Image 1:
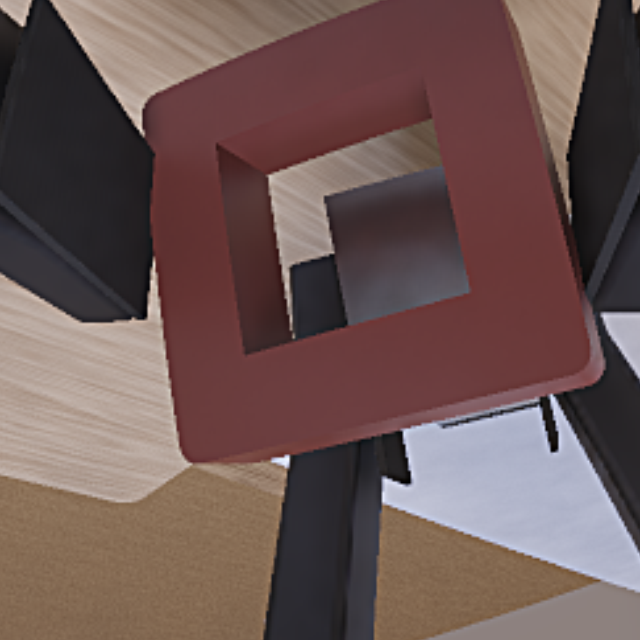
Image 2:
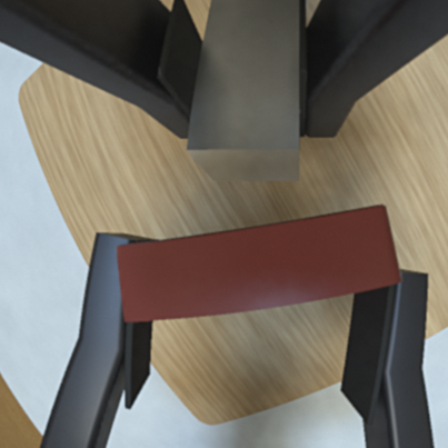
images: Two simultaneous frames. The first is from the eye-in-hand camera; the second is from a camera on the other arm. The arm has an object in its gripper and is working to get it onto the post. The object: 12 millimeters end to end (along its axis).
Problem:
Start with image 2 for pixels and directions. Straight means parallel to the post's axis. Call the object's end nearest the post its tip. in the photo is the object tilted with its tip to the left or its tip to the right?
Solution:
left
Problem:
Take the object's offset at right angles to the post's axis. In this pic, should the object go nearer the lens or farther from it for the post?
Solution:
Farther
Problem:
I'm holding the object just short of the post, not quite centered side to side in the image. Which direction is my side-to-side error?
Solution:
Rightward.
